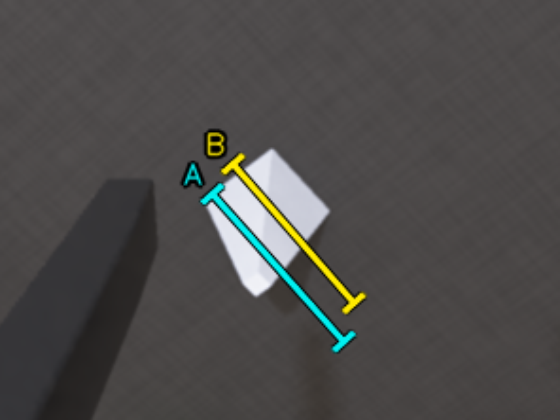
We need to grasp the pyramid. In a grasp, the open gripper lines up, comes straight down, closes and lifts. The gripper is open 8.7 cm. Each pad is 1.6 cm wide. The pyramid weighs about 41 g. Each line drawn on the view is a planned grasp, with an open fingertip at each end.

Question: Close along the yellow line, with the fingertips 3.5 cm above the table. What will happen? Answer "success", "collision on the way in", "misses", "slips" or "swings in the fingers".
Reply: success
